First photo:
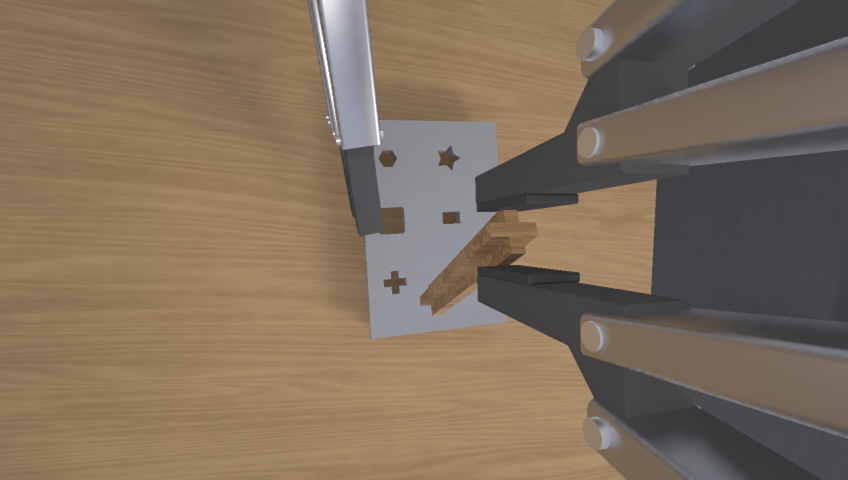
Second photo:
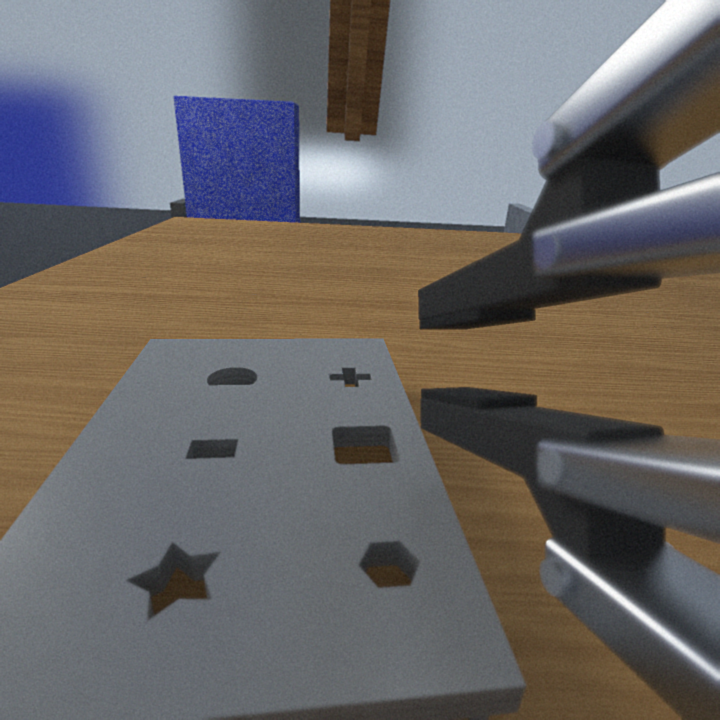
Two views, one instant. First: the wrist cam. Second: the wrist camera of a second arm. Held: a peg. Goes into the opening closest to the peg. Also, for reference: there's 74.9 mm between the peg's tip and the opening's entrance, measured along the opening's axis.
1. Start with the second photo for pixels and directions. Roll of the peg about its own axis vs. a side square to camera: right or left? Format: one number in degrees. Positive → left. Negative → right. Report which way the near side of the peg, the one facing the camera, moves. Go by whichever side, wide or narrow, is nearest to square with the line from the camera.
-4
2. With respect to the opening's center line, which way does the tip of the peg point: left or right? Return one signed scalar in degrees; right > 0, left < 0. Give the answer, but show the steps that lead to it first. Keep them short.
Tip at (351, 131)
20 mm back along its center line: (357, 43)
If it were straight, that would be at (354, 42)
The difference has a component of 3.0 px right
At about 4.07 px/mm, that's 3.0 / 4.07 = 0.7 mm
Its tail end leans asin(0.7 / 20) = 2° that way, so its tip points left
So: -2
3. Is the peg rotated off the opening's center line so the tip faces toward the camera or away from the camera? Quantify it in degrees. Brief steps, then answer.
If it were straight, the peg would be seen about 91° from end-on
It's seen about 70° from end-on
Its tail end leans 91 - 70 = 21° toward the camera, so its tip points away from the camera
So: away, 21°
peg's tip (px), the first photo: (434, 300)
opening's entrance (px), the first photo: (395, 282)
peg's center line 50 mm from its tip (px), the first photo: (472, 266)
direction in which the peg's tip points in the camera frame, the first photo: [-0.23, 0.36, 0.90]
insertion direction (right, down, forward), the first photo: [-0.27, 0.00, 0.96]
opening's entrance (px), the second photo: (350, 376)
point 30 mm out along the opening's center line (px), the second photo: (354, 291)
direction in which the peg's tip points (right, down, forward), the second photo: [-0.08, 0.68, 0.73]
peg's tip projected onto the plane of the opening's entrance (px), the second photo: (343, 376)
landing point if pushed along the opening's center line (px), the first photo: (399, 283)
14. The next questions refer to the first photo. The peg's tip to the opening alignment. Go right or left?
left
